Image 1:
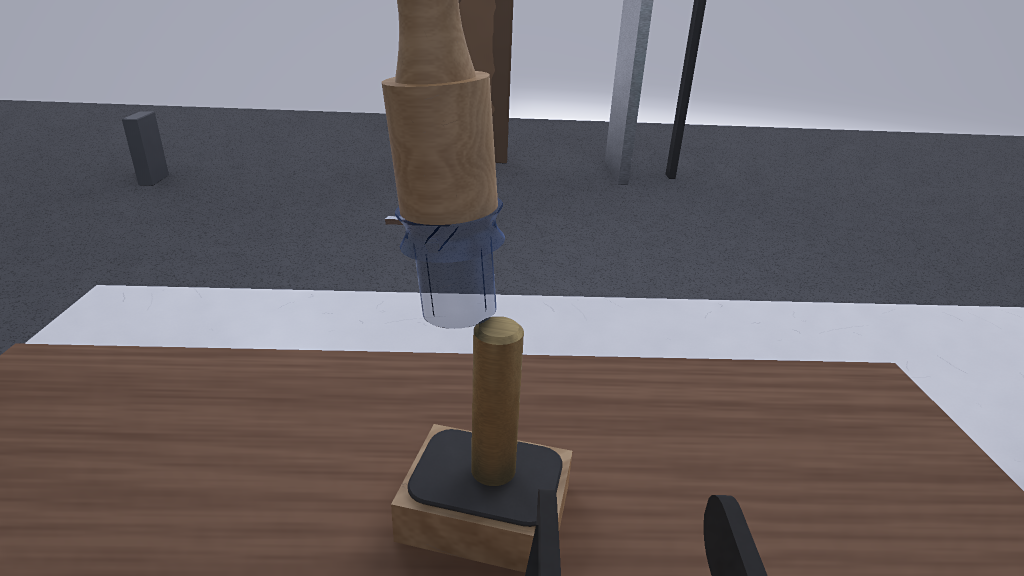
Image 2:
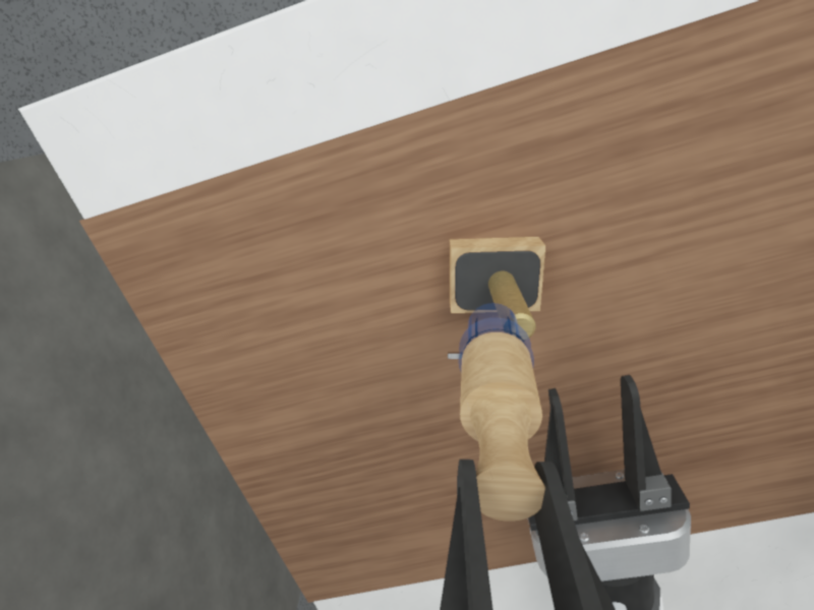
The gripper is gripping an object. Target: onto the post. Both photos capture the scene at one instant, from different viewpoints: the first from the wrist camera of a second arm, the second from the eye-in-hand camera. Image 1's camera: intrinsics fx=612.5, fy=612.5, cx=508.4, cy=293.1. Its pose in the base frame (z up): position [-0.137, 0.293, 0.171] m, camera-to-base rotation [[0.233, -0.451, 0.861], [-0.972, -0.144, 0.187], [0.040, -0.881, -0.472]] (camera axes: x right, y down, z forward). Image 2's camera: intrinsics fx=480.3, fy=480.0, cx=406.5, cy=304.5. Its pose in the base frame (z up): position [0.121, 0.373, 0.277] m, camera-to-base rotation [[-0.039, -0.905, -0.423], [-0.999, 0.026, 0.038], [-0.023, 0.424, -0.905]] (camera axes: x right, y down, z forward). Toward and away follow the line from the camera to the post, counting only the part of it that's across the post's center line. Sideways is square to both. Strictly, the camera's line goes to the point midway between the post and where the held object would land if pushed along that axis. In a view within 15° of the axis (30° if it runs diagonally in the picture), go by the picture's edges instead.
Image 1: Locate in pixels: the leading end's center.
[459, 310]
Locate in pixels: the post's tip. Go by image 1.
[498, 326]
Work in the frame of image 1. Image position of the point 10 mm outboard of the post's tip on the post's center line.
[499, 296]
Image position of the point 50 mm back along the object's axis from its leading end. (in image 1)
[442, 145]
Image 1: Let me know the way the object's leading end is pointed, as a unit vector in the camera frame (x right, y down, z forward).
[0.05, 0.89, 0.45]
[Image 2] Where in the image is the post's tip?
[520, 329]
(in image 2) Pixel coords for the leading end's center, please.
[492, 324]
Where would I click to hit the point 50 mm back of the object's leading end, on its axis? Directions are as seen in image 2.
[498, 386]
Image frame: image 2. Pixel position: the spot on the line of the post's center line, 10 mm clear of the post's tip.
[524, 339]
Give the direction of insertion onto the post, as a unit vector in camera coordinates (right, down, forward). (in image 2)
[0.02, -0.42, 0.91]
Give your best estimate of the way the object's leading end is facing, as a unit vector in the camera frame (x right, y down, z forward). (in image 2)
[0.12, -0.42, 0.90]
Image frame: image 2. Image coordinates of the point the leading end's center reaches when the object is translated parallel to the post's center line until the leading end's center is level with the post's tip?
[492, 323]
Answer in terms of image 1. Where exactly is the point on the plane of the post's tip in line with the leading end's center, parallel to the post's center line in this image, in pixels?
[459, 313]
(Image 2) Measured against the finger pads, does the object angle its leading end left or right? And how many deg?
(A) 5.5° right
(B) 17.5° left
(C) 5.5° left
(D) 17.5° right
A
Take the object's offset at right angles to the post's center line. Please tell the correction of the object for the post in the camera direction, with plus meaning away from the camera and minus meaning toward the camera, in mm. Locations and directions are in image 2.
+7.7 mm
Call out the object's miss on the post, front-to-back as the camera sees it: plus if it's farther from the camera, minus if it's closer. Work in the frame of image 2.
-7.7 mm
